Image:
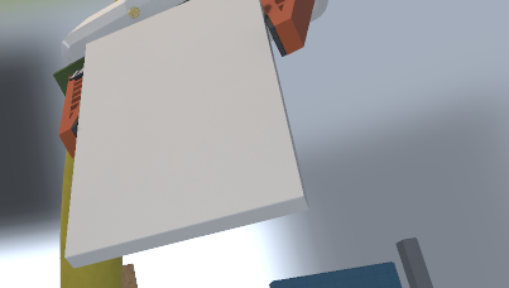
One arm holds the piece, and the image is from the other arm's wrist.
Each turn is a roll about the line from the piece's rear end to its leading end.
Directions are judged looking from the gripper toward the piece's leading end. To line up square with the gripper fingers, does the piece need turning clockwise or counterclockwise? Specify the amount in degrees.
clockwise, 3 degrees

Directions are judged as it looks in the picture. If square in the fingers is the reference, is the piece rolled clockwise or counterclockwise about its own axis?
clockwise

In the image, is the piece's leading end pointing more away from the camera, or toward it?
toward

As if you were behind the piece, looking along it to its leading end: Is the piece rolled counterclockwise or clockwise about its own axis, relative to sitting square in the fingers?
counterclockwise
